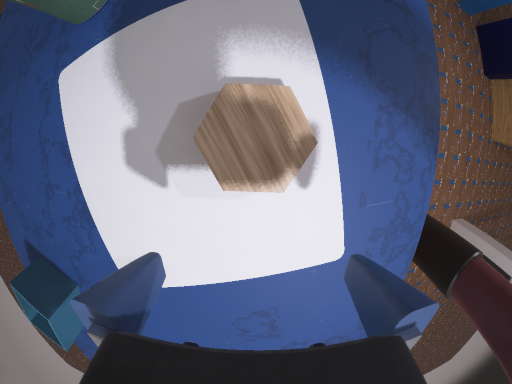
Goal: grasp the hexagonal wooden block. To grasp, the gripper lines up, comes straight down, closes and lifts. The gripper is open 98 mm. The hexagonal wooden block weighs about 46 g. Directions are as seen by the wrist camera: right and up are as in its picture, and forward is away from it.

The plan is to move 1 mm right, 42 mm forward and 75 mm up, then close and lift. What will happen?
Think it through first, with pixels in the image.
Open fingertips: (188, 143) and (325, 144)
Their height above the table: 6 mm
Way in: clear.
The fingers overlap it by 11 mm from their tips.
Width at the pads: 81 mm
Once gripped, the pads press on it head-on.
Weight: about 46 g
Center of mass: (255, 138), 3 mm horizontally from the middle of where it's gripped
The pads can hold that.
Answer: It's held firmly, and lifts cleanly.

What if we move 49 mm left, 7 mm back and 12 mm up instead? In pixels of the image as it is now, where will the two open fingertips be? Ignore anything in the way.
(87, 239) and (254, 254)
